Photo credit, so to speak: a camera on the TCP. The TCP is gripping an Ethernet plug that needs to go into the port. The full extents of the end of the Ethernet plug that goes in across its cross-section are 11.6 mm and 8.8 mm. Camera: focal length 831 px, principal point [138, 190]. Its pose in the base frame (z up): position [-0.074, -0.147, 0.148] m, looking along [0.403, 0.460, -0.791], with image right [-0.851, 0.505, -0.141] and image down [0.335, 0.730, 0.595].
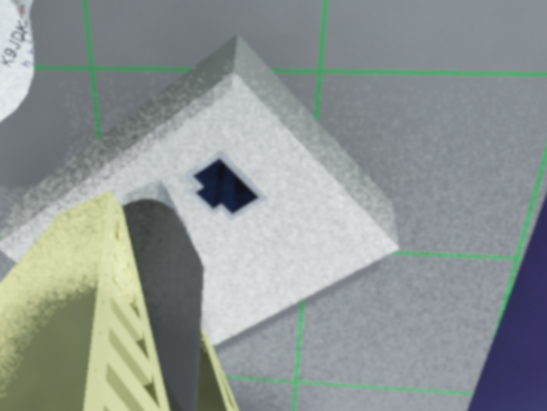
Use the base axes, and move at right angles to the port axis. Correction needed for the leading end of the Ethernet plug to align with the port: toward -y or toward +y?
+y
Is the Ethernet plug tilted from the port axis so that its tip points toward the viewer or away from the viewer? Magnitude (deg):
16 degrees away
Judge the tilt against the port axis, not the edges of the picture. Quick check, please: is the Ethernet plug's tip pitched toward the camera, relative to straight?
No
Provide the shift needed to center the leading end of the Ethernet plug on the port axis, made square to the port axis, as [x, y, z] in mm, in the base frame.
[-3.9, 14.0, 0.0]
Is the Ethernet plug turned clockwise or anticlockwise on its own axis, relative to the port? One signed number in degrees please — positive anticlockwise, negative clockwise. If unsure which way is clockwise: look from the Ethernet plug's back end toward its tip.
-15
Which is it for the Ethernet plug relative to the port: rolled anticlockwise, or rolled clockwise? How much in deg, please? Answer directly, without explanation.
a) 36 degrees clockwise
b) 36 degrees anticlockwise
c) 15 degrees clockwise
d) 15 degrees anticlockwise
c
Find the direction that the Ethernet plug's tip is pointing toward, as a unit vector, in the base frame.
[0.18, 0.22, -0.96]
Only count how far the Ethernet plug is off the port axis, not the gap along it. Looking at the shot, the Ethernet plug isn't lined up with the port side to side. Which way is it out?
Left
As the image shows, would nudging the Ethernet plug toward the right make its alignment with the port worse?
No
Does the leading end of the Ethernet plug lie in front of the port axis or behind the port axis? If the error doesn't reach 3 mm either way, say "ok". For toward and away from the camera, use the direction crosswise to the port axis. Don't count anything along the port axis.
in front
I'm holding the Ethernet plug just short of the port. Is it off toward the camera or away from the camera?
It's off toward the camera.
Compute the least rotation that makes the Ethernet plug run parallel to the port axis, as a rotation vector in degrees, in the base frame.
[-13, 10, 0]
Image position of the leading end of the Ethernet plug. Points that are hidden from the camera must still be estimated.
[159, 215]
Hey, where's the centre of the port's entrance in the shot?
[226, 186]
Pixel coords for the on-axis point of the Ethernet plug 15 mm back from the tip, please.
[151, 253]
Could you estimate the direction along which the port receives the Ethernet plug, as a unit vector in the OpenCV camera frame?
[0.14, -0.60, 0.79]
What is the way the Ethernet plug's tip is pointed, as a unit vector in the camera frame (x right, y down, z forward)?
[0.10, -0.35, 0.93]
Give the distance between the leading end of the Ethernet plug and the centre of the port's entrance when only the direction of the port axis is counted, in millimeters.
23.2
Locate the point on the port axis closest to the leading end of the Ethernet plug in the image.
[218, 266]
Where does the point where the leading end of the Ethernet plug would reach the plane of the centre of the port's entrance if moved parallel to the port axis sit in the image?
[173, 139]
